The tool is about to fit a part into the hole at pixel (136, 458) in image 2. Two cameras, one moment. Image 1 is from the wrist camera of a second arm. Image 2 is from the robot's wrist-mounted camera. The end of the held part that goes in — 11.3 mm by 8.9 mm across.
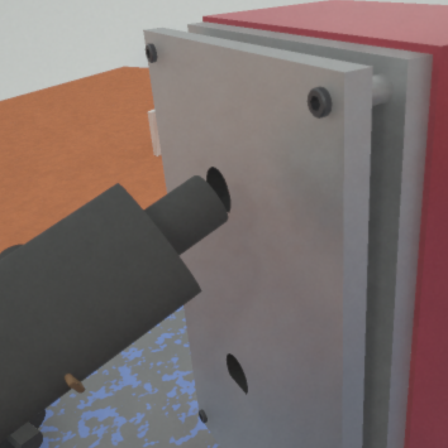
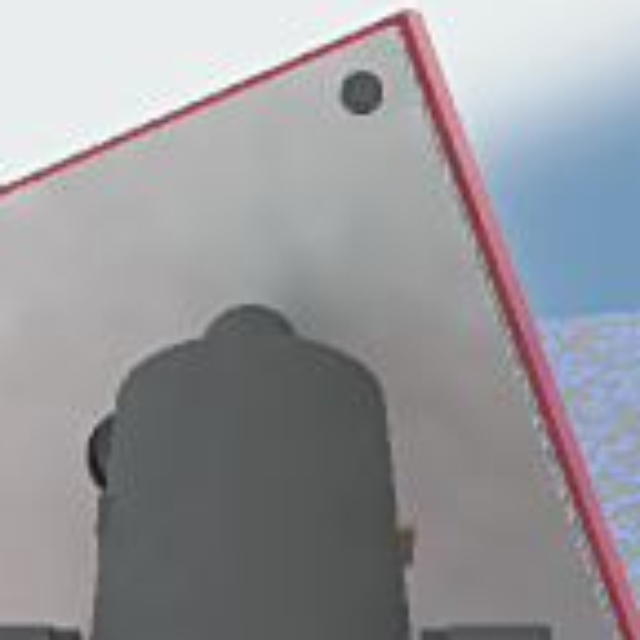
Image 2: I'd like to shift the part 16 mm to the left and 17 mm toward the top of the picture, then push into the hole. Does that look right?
Not yet. That move goes the wrong way. Swing the part's back end 7° to the left and 20° toward the top of the picture, pivoting on its leading end. Twist it 24° anticlockwise, as seen from its back end. Shift the part 16 mm to the left and 17 mm toward the bottom of the picture. Then push it straight in.
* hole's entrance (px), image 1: (218, 191)
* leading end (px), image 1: (212, 197)
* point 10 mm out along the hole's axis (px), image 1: (181, 202)
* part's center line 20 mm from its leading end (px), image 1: (128, 256)
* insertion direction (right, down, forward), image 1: [0.85, -0.27, 0.45]
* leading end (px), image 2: (250, 345)
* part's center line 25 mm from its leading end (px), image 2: (250, 463)
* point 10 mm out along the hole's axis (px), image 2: (120, 477)
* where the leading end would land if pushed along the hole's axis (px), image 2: (263, 329)
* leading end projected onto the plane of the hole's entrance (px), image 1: (261, 183)
